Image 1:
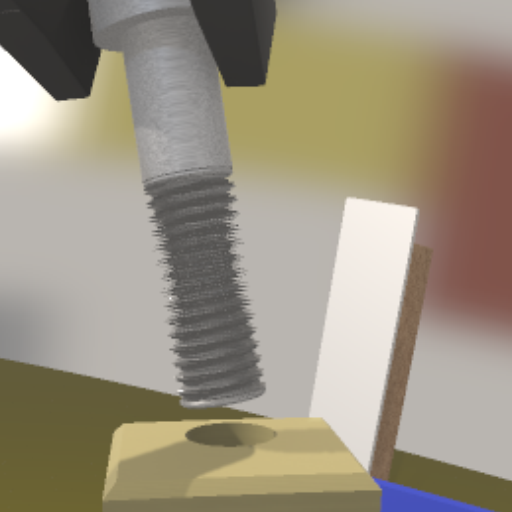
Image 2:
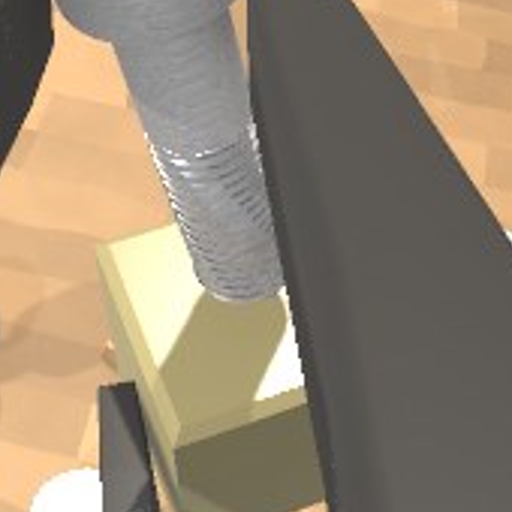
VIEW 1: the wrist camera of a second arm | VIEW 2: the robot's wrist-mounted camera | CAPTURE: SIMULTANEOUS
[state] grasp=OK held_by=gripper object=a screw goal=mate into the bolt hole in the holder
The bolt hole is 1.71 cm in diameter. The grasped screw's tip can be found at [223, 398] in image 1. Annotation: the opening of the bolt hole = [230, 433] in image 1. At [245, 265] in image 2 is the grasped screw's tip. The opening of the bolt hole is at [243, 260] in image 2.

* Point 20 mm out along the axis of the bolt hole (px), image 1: [231, 328]
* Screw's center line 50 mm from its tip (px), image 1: [179, 120]
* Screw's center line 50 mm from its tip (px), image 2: [181, 61]
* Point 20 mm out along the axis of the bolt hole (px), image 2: [242, 192]
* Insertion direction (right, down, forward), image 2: [0.00, 0.73, 0.68]
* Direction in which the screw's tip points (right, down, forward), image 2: [0.17, 0.73, 0.66]
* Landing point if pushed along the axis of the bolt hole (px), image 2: [245, 290]
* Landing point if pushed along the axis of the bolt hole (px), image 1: [223, 442]
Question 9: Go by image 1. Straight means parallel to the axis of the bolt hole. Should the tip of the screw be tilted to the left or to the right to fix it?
The tip should be tilted to the left.
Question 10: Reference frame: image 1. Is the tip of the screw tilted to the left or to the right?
The tip is tilted to the right.
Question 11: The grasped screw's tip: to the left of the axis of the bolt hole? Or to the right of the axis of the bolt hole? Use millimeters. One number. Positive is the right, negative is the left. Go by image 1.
-1.3
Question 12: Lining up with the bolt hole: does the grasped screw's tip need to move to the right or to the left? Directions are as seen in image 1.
Right
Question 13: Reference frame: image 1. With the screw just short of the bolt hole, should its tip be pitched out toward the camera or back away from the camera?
Back away from the camera
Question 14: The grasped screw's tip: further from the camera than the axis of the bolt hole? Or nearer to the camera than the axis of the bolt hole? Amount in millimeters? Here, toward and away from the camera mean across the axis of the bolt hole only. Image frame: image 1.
Nearer, 6.0 mm
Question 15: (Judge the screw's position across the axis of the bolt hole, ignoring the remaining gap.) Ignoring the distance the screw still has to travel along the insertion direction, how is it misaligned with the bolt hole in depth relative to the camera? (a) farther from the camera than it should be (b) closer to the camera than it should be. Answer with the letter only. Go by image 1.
b
